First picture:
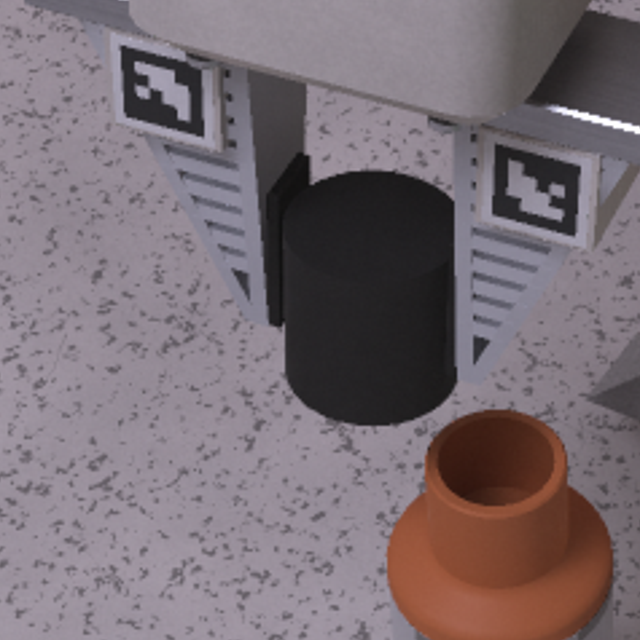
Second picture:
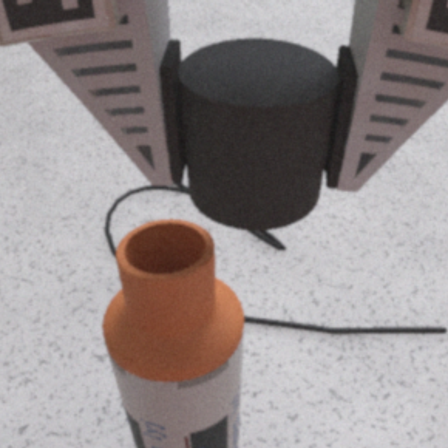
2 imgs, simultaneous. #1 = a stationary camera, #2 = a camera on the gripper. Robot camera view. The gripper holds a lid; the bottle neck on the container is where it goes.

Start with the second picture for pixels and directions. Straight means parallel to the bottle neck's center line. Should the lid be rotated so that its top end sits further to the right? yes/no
yes
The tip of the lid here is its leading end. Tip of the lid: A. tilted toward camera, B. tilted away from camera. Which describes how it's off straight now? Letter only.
B
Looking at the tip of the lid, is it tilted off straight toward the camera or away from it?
Away
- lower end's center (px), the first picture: [372, 369]
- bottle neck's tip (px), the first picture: [496, 461]
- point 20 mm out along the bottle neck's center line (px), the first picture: [492, 373]
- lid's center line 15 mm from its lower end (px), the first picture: [373, 292]
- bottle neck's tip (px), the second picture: [164, 247]
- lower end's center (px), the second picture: [254, 187]
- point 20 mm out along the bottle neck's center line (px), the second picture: [157, 170]
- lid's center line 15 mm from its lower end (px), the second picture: [256, 126]
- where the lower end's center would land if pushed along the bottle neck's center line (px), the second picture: [251, 245]
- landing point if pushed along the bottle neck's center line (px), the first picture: [378, 436]
